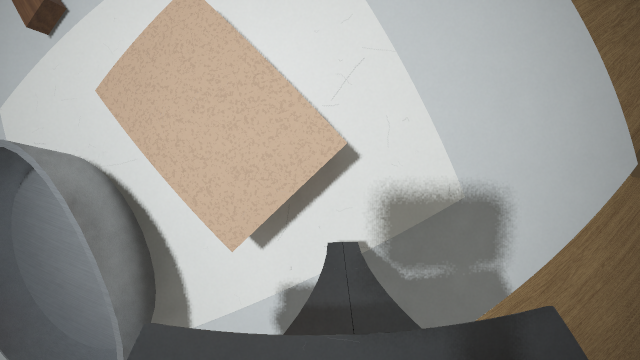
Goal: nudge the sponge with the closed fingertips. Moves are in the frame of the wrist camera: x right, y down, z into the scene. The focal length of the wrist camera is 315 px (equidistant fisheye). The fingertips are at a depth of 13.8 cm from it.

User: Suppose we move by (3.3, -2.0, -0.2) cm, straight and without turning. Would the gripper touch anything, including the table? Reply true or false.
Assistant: false

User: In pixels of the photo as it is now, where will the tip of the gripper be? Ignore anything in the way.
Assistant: (415, 200)

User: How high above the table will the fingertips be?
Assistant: 1.5 cm

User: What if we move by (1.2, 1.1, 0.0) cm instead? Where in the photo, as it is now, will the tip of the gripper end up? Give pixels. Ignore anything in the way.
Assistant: (367, 270)

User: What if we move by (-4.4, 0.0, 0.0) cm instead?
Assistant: (245, 245)
